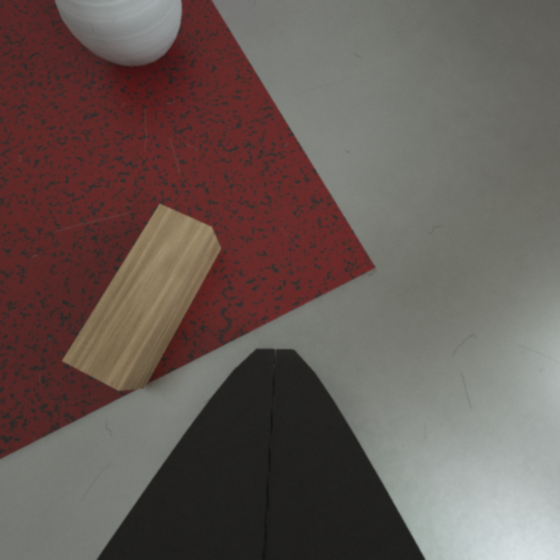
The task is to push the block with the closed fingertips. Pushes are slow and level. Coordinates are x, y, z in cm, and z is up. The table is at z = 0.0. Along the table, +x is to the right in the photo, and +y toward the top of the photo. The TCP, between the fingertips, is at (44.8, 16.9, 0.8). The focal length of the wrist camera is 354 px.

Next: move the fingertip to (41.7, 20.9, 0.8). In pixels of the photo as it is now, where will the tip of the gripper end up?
(194, 246)

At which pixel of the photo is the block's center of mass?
(151, 297)

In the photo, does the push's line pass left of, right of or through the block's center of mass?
Right of it

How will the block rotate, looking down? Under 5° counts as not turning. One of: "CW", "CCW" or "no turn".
CCW

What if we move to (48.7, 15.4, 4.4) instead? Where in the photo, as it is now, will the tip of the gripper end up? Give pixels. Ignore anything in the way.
(444, 419)
